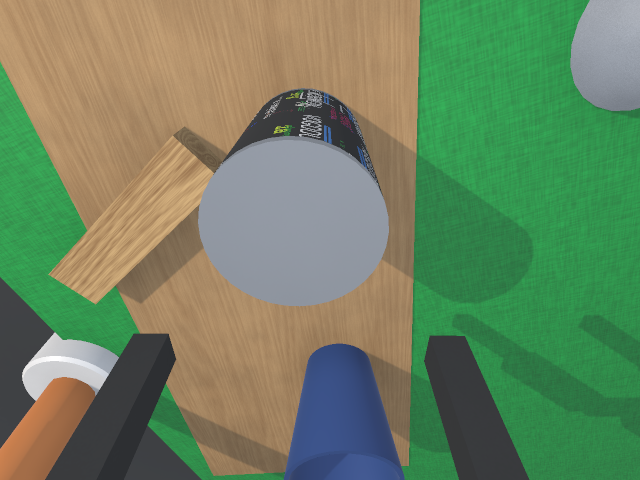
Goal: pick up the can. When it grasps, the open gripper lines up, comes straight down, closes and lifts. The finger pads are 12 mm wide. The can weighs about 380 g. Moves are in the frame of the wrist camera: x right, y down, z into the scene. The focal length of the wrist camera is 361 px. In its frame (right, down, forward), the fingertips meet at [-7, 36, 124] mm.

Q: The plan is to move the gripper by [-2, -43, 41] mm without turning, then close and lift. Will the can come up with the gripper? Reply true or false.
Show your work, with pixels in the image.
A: Open fingertips: [206, 223] and [395, 224]
Their height above the table: 87 mm
Way in: clear.
The fingers overlap it by 23 mm from their tips.
Width at the pads: 73 mm
Once gripped, the pads press on it about 5° from head-on.
Weight: about 380 g
Center of mass: [301, 181], 8 mm horizontally from the middle of where it's gripped
The pads can hold that.
Answer: true

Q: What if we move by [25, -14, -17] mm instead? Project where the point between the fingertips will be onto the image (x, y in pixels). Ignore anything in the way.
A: [380, 313]

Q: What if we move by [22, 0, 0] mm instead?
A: [364, 344]
